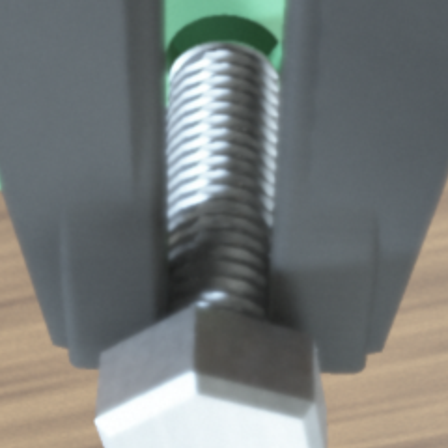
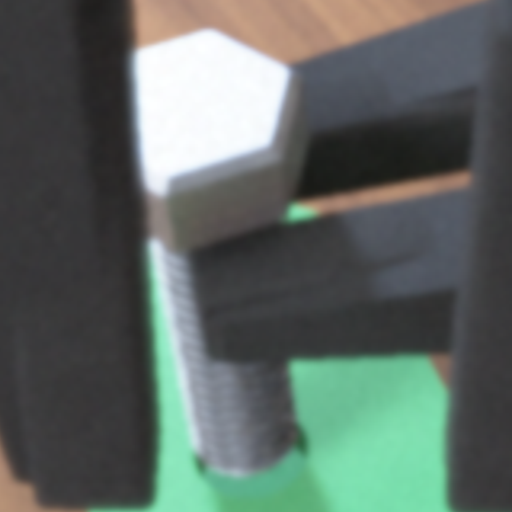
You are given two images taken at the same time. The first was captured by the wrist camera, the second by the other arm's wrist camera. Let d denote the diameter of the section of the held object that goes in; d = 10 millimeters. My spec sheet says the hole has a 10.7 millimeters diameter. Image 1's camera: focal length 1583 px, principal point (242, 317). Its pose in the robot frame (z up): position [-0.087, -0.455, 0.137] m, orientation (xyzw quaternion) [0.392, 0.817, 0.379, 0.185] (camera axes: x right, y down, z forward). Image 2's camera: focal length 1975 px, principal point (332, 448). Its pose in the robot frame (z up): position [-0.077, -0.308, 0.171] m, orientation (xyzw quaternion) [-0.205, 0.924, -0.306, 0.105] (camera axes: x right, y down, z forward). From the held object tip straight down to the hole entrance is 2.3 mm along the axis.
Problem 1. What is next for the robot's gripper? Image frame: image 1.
It's lined up and straight, so guide it straight in.
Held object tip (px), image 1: (224, 81)
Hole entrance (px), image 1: (224, 61)
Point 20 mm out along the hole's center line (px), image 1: (221, 225)
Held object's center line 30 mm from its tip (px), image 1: (216, 345)
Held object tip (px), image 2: (246, 436)
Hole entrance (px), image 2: (251, 451)
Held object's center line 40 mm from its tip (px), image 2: (189, 106)
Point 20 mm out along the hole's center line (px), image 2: (227, 305)
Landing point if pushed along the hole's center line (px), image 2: (248, 451)
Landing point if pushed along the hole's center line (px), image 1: (224, 63)
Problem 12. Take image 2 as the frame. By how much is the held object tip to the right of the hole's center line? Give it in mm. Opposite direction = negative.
-0.2
